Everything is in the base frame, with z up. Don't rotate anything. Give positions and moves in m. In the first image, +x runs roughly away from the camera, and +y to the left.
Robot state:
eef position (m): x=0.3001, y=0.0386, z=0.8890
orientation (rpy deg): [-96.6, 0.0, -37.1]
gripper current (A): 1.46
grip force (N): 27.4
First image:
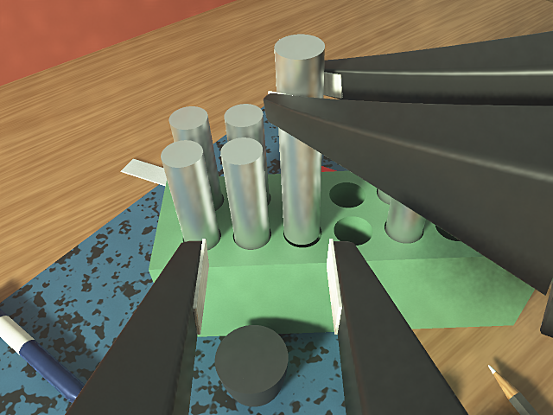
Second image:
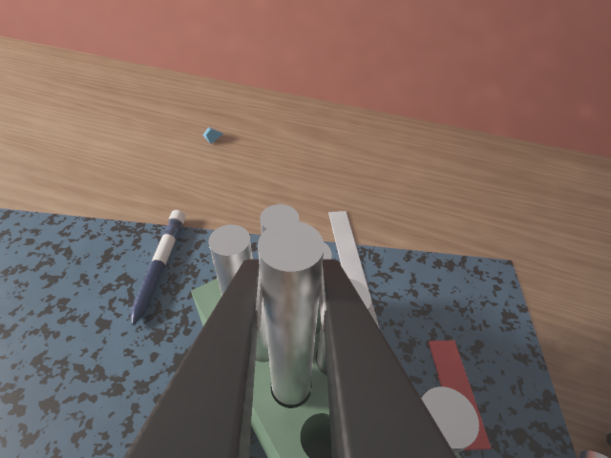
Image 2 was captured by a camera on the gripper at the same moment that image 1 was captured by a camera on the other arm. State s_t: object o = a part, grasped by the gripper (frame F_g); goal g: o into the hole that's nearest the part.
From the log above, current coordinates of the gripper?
x=0.3001, y=0.0386, z=0.8890

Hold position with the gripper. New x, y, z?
x=0.3001, y=0.0386, z=0.8890

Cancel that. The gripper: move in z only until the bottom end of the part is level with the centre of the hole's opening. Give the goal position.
x=0.3001, y=0.0386, z=0.8878
